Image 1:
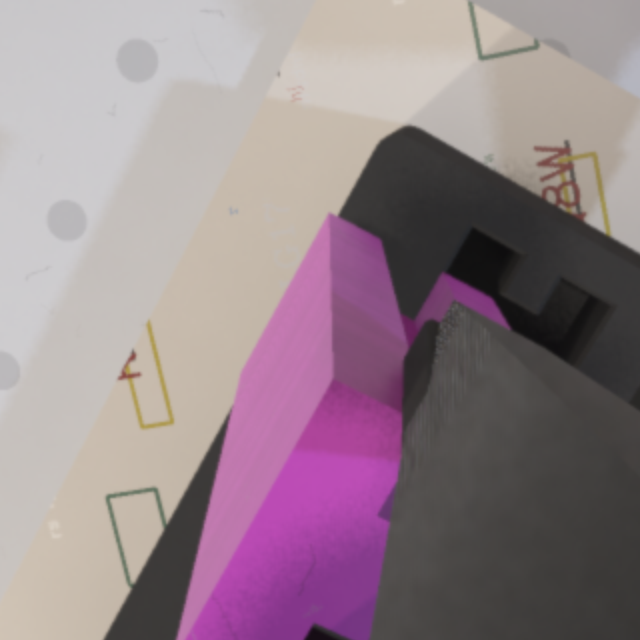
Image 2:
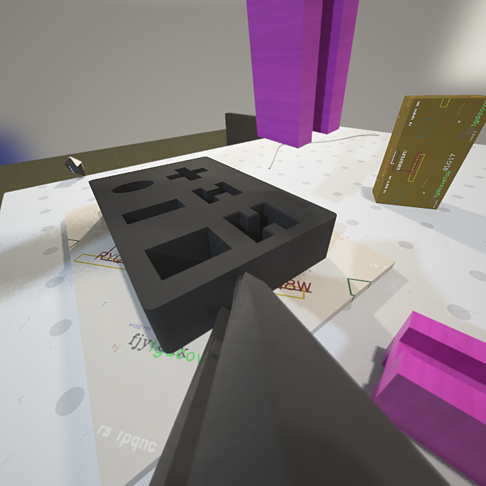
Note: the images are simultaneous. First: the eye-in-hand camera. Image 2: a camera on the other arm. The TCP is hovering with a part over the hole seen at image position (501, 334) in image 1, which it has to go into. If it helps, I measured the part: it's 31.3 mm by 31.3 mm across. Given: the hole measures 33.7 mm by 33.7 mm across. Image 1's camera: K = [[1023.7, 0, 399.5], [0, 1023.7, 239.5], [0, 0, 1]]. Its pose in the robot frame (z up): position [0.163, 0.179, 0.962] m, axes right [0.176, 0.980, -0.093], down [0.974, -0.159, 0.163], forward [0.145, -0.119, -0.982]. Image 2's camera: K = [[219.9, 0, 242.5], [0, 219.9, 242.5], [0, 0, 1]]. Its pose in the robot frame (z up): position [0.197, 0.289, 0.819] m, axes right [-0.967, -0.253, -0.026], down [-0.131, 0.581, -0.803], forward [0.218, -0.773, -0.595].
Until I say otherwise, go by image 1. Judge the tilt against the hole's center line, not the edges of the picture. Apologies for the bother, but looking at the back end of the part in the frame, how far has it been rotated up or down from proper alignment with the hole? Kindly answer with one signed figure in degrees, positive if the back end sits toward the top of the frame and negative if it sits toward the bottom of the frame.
-3°
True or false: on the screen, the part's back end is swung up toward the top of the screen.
False
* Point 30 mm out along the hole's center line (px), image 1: (502, 375)
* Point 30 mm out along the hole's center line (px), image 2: (262, 171)
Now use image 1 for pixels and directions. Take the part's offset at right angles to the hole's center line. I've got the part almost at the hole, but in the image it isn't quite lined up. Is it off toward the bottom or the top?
top
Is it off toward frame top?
Yes
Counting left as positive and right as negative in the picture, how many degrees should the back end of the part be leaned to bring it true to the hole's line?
9°
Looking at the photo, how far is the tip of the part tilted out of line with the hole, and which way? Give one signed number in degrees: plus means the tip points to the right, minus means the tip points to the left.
-9°
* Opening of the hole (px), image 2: (261, 219)
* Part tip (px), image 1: (366, 335)
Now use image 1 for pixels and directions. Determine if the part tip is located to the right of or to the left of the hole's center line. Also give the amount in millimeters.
Left, 23.2 mm
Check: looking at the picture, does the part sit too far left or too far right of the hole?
Too far left
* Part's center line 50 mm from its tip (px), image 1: (382, 456)
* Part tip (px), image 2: (296, 132)
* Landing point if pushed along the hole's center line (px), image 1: (393, 280)
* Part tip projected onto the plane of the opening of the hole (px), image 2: (288, 206)
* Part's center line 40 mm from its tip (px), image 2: (300, 35)
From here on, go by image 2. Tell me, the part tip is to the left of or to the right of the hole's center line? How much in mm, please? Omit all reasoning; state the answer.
Right, 17.2 mm
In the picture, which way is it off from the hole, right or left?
right
